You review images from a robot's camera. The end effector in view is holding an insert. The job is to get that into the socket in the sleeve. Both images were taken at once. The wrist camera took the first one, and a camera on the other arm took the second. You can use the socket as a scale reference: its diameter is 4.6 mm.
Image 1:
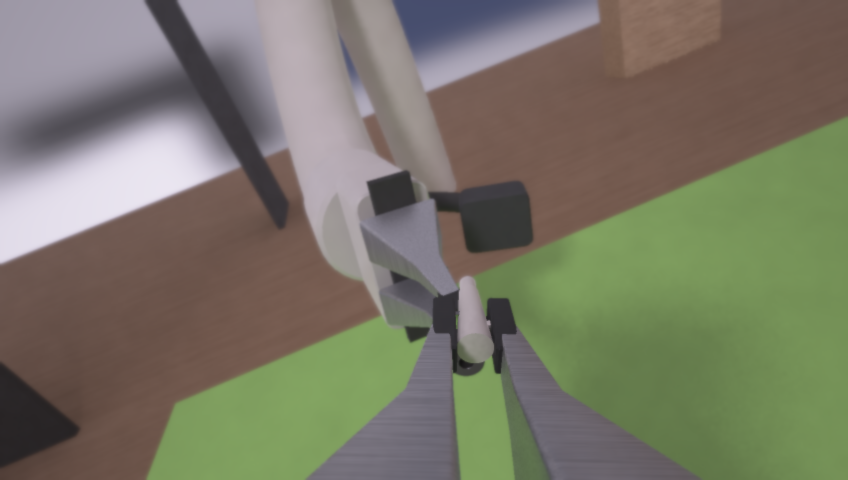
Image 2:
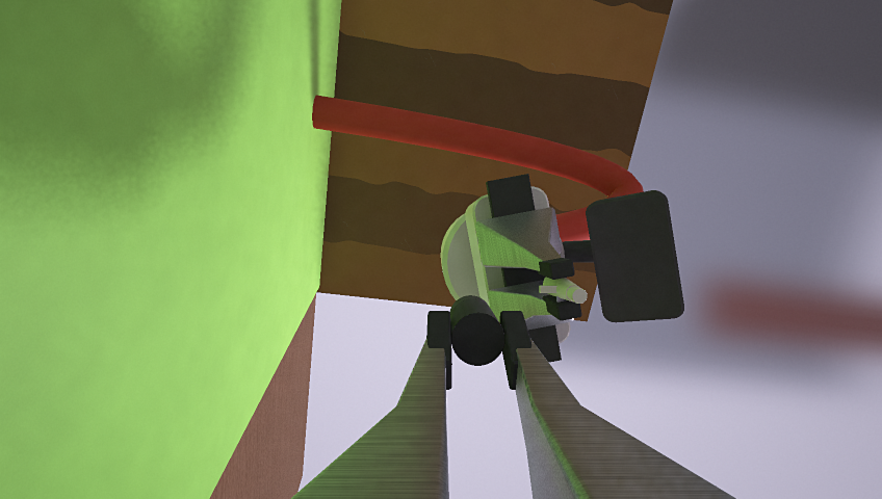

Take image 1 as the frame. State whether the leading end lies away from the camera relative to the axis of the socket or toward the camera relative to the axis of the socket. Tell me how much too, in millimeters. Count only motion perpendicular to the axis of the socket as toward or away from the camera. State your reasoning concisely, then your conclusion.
Leading end at [467, 282], socket at [466, 363]
Gap along the axis ≈ 4.3 mm
Pushed straight in, it lands at [466, 274]
Its miss has a component of 87.6 px toward the camera
Scale that way ≈ 2.8 px/mm
Offset = 87.6 / 2.8 = 31.3 mm
=> Toward, 31.3 mm
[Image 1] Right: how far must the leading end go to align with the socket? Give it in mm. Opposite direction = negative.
-2.6
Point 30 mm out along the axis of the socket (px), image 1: [473, 446]
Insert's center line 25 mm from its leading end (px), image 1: [474, 341]
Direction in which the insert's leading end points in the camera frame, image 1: [0.03, -0.42, 0.91]
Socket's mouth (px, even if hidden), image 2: [470, 316]
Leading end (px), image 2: [579, 296]
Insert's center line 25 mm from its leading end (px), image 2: [556, 284]
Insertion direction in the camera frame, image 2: [0.00, 0.05, -1.00]
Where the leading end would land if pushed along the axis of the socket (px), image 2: [584, 298]
